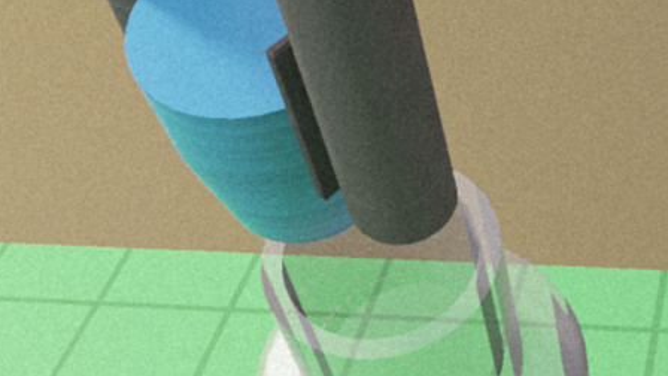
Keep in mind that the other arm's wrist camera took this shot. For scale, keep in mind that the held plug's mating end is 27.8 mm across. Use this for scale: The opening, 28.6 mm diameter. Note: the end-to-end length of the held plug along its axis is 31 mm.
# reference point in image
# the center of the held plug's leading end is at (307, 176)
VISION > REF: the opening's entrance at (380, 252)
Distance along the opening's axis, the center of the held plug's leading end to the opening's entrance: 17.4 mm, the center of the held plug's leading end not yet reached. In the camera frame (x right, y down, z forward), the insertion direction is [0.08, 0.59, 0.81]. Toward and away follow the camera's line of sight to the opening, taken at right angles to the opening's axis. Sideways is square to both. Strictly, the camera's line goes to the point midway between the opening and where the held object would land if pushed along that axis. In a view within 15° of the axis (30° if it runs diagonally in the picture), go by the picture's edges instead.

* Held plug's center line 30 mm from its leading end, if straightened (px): (252, 25)
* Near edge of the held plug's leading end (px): (328, 238)
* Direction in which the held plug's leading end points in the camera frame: [0.08, 0.59, 0.81]

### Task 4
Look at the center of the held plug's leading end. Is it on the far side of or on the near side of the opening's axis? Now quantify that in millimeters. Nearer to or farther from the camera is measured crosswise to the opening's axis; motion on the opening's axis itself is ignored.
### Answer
Far side, 3.3 mm

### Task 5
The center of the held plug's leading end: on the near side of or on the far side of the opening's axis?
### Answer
Far side
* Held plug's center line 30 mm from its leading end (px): (252, 25)
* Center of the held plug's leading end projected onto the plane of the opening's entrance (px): (334, 248)
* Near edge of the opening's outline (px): (409, 332)
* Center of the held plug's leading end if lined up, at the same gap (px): (357, 180)
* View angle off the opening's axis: 35°
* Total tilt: 0°
